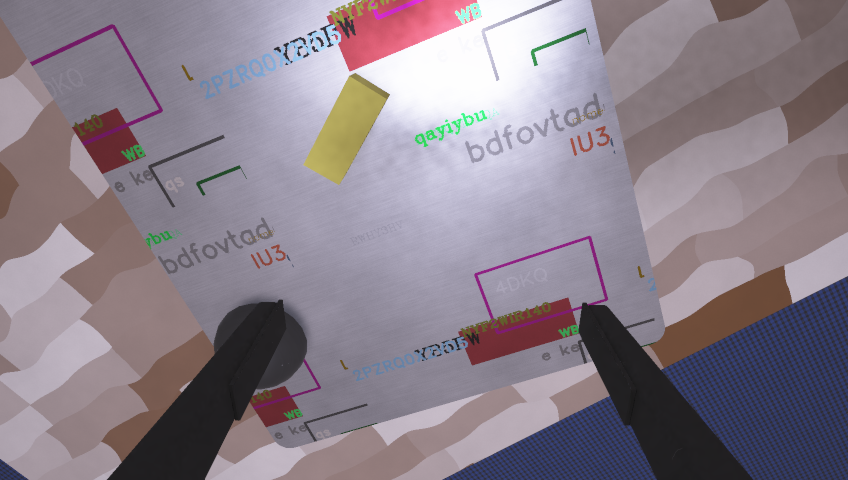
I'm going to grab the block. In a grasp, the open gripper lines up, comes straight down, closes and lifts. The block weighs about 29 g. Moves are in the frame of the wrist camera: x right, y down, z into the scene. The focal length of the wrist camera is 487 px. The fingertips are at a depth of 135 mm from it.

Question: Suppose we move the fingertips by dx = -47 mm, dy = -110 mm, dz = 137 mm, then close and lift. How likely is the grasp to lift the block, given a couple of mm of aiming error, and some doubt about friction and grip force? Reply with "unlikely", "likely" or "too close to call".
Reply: unlikely
